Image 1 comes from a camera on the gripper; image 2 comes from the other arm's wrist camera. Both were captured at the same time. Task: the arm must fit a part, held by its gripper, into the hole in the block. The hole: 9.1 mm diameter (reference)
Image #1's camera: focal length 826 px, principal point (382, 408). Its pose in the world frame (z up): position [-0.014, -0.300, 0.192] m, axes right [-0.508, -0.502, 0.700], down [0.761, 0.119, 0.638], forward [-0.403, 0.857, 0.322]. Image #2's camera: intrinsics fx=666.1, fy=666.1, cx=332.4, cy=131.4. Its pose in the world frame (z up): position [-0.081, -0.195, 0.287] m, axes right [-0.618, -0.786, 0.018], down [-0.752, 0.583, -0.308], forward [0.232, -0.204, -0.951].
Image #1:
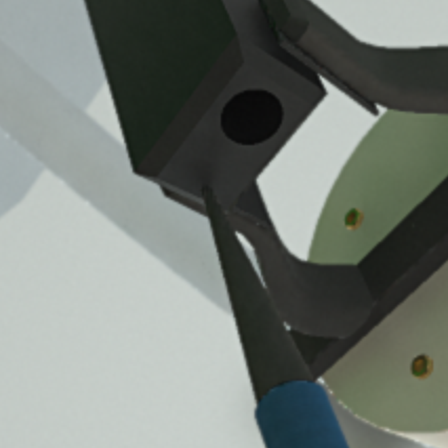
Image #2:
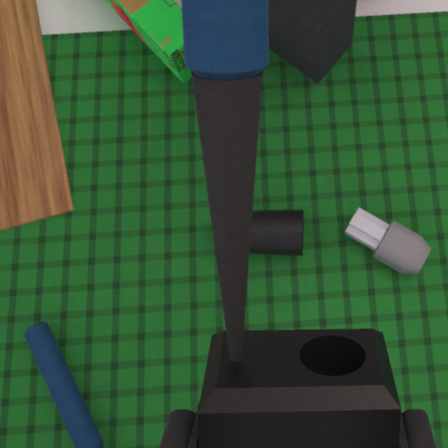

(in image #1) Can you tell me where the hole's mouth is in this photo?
(252, 117)

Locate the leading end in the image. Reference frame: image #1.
(206, 189)

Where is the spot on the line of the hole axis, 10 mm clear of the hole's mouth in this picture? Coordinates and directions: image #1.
(271, 162)

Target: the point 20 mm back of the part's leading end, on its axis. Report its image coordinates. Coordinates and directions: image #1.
(244, 287)

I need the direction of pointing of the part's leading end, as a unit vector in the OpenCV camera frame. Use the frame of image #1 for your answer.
[-0.36, -0.80, 0.48]

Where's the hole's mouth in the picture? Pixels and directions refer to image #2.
(332, 354)

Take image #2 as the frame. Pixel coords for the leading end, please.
(235, 357)

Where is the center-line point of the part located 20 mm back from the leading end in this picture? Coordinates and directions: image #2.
(231, 223)

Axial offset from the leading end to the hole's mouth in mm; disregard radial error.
0.6 mm

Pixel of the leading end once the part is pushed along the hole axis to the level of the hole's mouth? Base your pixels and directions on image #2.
(235, 361)

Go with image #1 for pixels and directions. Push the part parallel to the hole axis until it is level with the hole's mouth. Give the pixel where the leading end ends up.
(205, 186)

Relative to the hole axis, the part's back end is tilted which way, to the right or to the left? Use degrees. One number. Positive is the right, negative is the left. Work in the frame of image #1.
1.2

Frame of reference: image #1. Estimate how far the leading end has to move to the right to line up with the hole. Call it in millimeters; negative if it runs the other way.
9.9

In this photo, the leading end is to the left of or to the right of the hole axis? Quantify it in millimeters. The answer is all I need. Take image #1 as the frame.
left, 9.9 mm

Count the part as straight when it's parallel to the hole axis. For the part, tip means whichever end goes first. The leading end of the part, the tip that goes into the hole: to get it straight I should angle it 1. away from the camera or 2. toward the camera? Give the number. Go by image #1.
1

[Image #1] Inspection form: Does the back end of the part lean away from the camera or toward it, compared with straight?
The back end leans 2.4° away from the camera.

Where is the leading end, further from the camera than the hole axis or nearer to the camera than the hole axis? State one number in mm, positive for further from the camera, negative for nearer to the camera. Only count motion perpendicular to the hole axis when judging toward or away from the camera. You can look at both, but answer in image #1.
8.6

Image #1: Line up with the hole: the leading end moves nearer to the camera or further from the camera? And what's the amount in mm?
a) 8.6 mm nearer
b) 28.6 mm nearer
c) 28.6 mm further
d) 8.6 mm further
a
